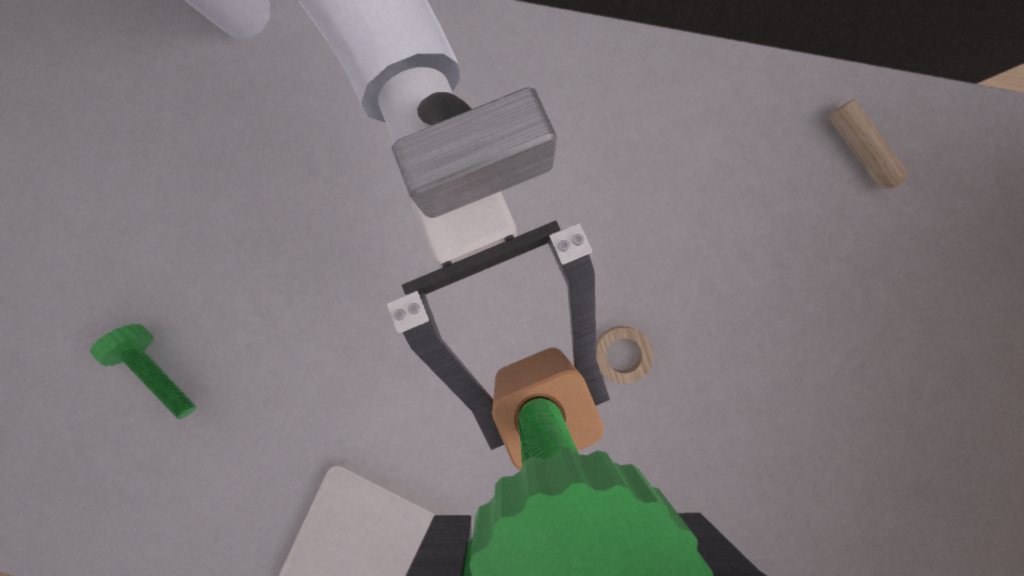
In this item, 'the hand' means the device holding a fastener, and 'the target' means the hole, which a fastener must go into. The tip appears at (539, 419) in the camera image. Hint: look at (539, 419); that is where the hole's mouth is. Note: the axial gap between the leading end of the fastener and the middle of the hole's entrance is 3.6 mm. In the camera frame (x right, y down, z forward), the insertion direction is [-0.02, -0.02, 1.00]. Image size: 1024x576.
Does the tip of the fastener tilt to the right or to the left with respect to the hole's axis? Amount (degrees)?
0 degrees

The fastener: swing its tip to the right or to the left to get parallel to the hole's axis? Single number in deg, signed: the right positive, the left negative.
0

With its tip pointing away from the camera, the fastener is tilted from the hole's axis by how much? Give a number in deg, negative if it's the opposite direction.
0

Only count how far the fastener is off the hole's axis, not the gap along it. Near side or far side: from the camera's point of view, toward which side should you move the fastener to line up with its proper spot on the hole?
Far side

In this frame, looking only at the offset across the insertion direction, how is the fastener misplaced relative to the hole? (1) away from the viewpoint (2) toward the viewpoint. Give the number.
2

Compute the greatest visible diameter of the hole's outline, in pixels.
45 px

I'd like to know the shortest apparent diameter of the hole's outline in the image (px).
44 px

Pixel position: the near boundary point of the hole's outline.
(534, 397)

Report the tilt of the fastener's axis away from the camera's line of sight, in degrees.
19 degrees

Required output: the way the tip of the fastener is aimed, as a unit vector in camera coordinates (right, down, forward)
[-0.02, -0.01, 1.00]

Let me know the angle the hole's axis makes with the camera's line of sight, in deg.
19 degrees

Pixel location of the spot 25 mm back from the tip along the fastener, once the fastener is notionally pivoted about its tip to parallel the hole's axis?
(545, 441)

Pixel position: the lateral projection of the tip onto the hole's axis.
(540, 421)

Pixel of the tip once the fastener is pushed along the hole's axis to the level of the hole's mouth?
(539, 417)
